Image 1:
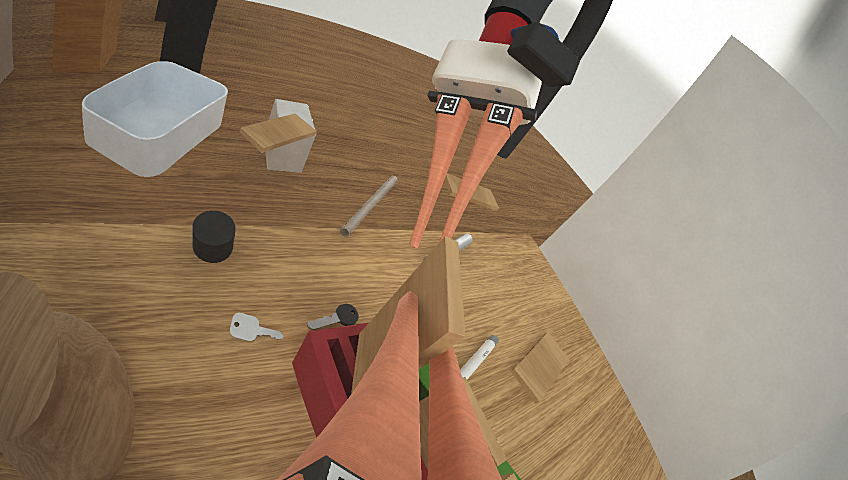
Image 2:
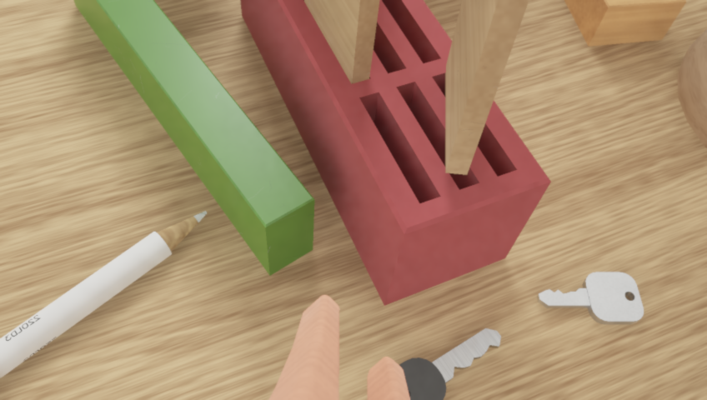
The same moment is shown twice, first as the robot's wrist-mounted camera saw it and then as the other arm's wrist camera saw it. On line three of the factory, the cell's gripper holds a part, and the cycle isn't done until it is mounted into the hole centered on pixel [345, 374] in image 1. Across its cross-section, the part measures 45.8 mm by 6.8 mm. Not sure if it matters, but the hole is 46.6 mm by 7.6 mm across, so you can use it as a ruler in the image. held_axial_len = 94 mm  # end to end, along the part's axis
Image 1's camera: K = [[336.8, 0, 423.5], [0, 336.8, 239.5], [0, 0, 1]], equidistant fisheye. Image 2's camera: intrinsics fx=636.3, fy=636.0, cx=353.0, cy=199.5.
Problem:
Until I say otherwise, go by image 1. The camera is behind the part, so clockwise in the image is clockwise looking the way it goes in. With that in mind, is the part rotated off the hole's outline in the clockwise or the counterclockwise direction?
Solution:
It's rotated off in the clockwise direction.
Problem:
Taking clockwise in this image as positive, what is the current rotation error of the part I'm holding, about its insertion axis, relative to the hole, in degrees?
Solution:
+28°
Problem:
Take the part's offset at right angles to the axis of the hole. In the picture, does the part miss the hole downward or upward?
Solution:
It misses upward in the picture.
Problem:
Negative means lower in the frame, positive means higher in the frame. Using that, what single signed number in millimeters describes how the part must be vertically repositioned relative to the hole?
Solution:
-3.7 mm
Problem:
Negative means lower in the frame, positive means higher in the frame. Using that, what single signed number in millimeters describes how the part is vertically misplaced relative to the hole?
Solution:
+3.7 mm
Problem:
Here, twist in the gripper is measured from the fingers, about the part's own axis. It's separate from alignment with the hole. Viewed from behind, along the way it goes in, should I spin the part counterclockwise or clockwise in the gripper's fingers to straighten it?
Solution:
clockwise
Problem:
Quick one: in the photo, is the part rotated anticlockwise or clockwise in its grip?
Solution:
It's rotated anticlockwise in its grip.
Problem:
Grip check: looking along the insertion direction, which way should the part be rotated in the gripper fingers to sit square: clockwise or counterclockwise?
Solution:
Clockwise
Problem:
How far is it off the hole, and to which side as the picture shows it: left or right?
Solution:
7.0 mm to the right
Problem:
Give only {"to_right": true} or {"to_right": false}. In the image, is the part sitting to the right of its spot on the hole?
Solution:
{"to_right": true}
